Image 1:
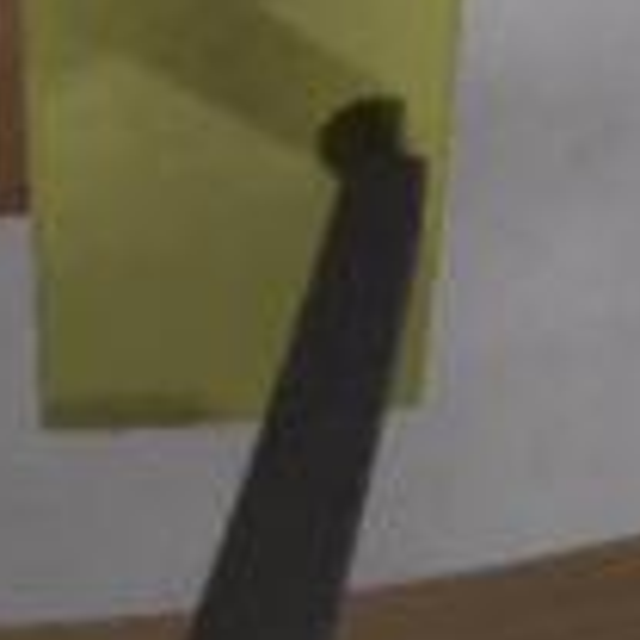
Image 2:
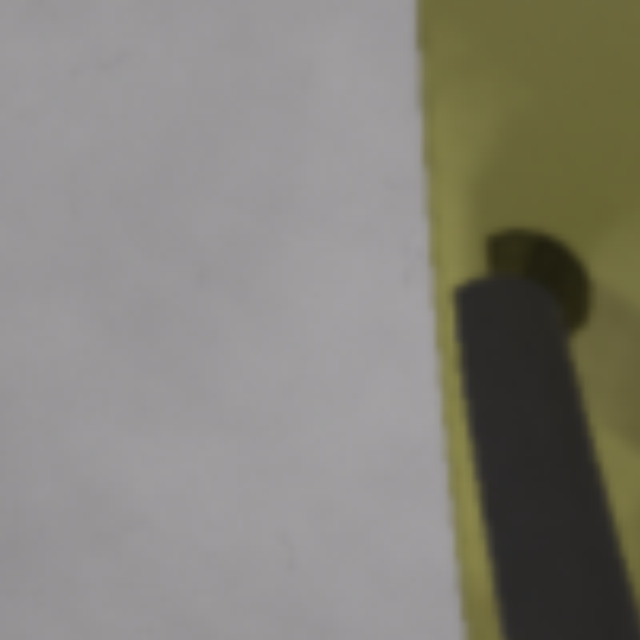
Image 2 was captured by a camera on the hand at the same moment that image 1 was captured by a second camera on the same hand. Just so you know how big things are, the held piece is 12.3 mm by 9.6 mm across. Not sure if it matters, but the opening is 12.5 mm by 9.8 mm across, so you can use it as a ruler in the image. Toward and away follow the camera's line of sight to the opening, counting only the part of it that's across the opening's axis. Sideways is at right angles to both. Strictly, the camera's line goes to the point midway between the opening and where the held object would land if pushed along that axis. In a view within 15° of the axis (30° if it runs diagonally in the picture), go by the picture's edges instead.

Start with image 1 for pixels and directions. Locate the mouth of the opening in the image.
(371, 141)
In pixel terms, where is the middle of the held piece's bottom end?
(394, 195)
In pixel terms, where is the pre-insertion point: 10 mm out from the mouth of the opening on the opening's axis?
(389, 193)
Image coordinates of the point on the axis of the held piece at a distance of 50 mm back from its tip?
(321, 480)
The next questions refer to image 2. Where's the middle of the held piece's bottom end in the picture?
(494, 329)
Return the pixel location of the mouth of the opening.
(526, 290)
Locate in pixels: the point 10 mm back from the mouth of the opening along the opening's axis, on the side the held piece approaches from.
(502, 340)
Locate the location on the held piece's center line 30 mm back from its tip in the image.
(538, 557)
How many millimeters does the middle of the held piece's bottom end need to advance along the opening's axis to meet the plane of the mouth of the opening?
9.4 mm
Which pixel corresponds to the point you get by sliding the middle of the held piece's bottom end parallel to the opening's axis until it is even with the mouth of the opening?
(518, 282)
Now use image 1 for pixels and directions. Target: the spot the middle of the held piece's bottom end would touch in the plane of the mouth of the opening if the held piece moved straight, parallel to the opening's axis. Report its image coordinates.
(377, 146)
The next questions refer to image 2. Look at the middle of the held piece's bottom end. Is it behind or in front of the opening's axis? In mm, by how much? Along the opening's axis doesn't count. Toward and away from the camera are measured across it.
In front, 0.4 mm
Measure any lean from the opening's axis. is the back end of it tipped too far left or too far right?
right
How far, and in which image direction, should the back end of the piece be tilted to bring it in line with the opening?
20° to the left
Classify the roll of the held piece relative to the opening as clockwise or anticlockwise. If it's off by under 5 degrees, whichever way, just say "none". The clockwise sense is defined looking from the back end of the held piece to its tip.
none
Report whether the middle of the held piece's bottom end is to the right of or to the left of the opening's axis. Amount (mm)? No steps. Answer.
Left, 1.0 mm
